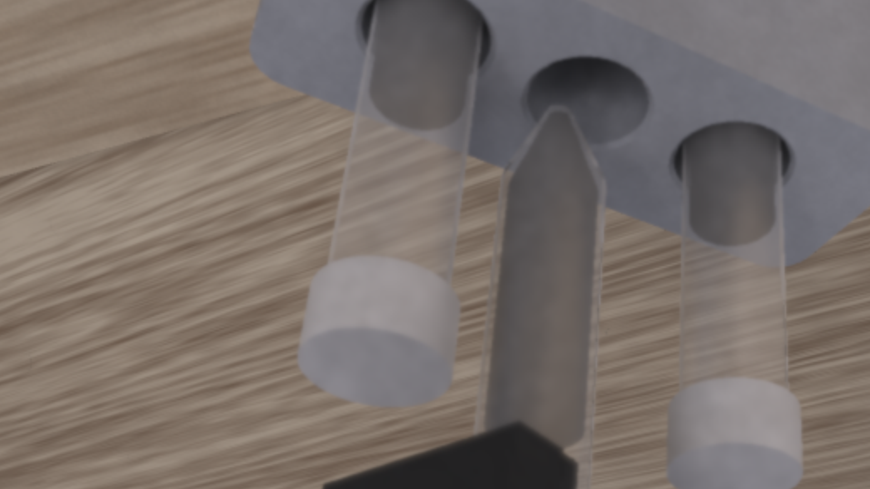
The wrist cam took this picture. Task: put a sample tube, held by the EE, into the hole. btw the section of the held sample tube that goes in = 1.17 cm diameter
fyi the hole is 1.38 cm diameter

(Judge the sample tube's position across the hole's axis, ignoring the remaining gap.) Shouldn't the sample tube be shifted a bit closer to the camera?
Yes
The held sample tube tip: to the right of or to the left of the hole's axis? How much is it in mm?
3.1 mm left
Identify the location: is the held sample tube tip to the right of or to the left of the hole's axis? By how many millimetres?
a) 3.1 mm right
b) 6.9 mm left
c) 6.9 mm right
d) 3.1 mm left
d
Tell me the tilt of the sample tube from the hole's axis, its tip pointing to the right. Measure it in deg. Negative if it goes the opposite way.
0.0
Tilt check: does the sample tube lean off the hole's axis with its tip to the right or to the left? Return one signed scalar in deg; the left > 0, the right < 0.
0.0
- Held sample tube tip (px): (559, 113)
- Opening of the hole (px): (587, 106)
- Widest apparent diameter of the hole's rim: 122 px
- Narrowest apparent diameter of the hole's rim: 87 px
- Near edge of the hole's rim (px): (591, 60)
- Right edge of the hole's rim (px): (648, 111)
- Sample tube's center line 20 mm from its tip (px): (547, 256)
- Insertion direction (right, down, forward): [0.06, -0.89, 0.45]
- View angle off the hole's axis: 46.6°
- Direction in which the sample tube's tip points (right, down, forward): [0.06, -0.89, 0.45]
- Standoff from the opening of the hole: 0.2 mm
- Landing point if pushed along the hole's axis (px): (559, 112)
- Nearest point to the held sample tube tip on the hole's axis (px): (587, 107)
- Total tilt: 0.0°
